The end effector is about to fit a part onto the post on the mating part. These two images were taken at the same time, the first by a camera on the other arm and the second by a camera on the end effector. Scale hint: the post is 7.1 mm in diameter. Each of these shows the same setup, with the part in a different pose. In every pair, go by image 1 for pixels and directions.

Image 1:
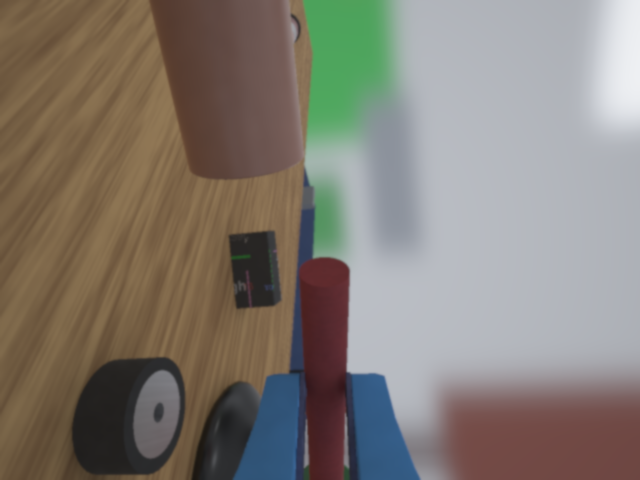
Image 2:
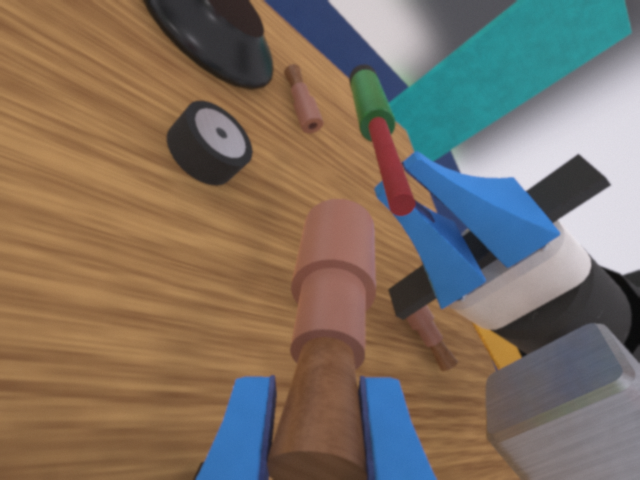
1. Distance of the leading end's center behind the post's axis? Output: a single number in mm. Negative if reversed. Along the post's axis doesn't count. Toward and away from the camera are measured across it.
15
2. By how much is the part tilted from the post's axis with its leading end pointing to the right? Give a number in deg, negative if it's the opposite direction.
3.2
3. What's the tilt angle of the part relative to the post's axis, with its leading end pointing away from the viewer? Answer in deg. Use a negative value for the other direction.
-4.2
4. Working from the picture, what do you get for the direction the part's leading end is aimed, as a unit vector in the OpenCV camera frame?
[0.08, 0.89, 0.45]

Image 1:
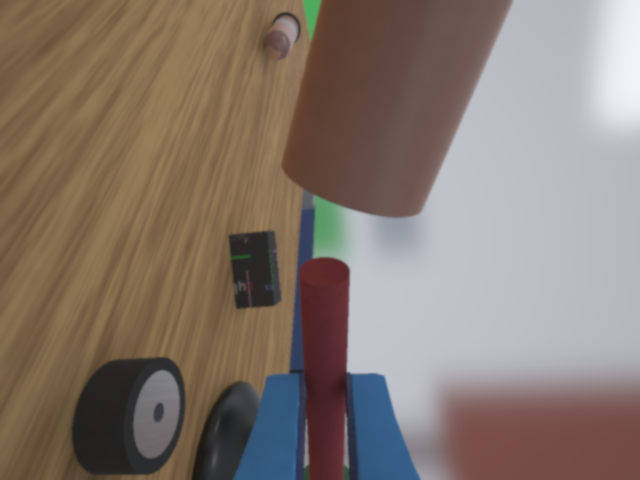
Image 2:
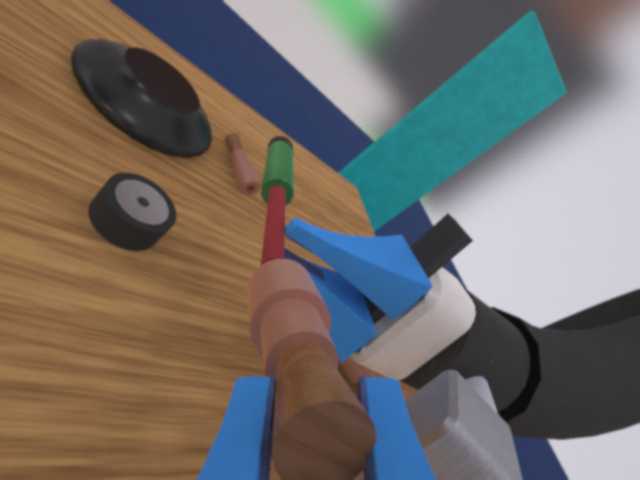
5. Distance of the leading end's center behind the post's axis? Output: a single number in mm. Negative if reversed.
-1
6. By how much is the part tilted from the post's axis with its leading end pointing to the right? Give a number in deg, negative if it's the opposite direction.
-16.6
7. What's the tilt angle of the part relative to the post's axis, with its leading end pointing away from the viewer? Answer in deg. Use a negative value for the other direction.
-5.3
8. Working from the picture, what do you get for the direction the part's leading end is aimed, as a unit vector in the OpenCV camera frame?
[-0.28, 0.86, 0.43]

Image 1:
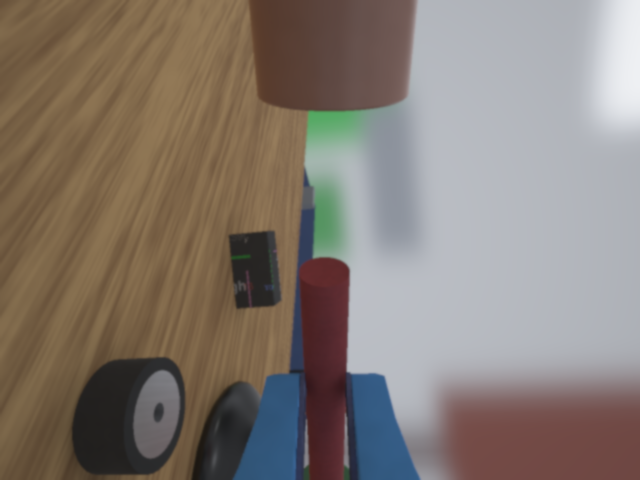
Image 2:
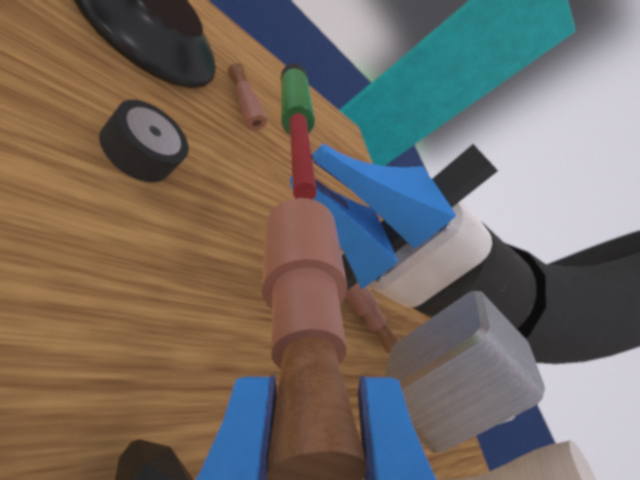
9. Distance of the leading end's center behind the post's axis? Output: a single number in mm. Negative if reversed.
4
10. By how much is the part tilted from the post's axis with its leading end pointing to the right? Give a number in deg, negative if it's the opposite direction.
0.0
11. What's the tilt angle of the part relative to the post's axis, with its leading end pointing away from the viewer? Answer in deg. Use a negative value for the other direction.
0.0
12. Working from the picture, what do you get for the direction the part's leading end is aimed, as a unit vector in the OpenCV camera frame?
[0.01, 0.86, 0.51]

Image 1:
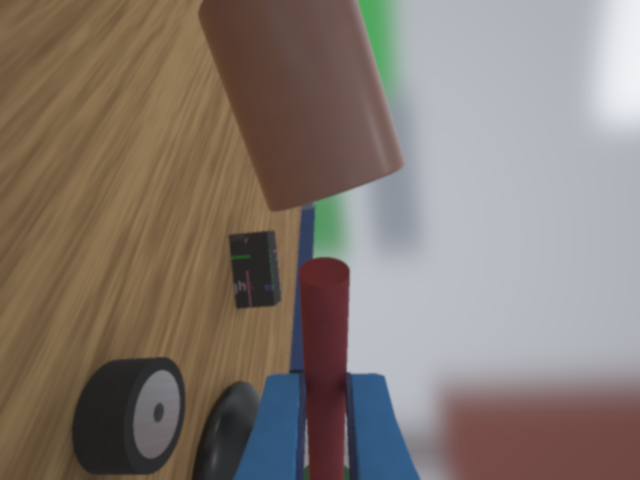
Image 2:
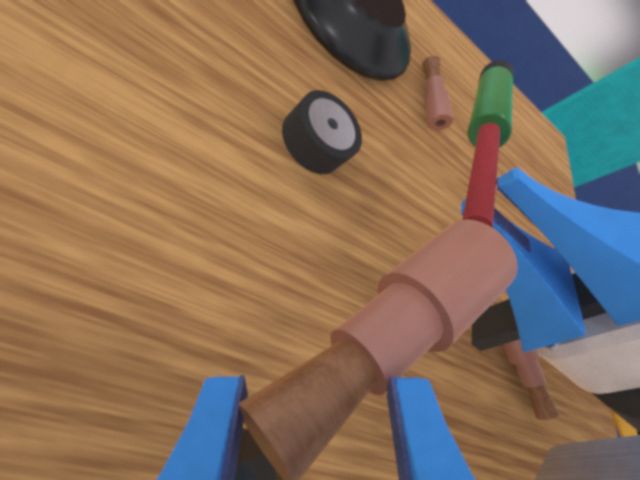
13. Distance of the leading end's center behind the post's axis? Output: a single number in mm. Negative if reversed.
0
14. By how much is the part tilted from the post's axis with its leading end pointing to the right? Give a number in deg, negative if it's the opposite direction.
18.6
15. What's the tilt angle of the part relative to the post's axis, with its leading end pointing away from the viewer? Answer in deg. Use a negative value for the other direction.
-19.5
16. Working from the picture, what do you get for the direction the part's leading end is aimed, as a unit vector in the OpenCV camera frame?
[0.32, 0.93, 0.18]

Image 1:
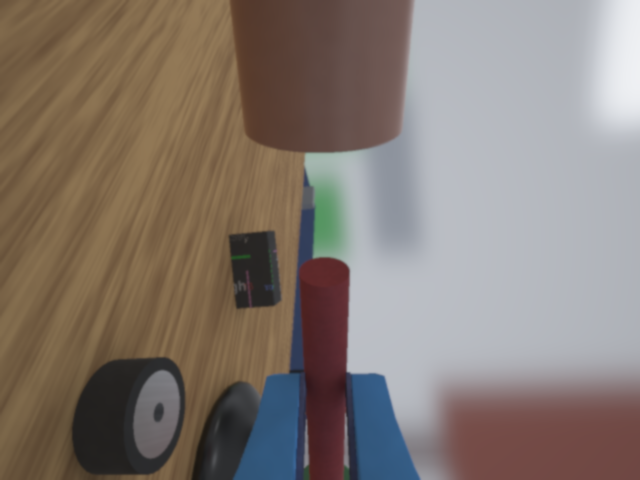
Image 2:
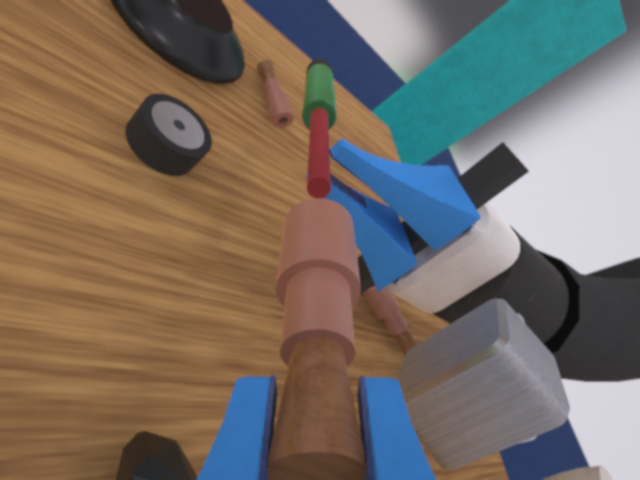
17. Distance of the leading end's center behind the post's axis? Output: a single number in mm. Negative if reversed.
0
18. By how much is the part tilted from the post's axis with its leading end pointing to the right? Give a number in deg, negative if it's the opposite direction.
0.0
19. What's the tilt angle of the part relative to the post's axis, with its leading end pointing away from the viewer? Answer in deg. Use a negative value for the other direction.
0.0
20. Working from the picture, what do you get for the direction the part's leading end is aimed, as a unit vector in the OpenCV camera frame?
[0.01, 0.86, 0.51]

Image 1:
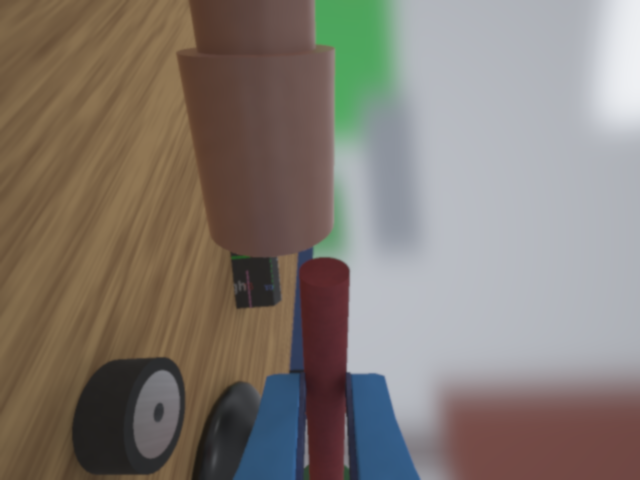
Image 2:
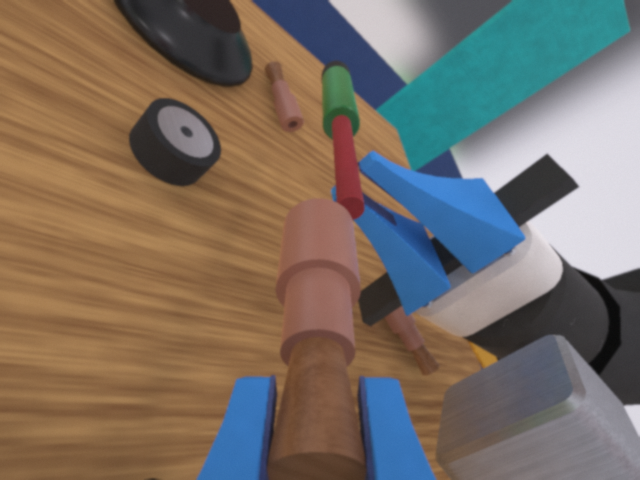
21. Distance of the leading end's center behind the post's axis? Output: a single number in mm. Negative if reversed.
5
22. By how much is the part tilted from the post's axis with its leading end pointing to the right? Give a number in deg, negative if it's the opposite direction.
0.0
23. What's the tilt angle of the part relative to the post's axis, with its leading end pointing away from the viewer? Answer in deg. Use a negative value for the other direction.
0.0
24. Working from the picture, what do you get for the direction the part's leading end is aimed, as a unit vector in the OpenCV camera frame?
[0.01, 0.86, 0.51]
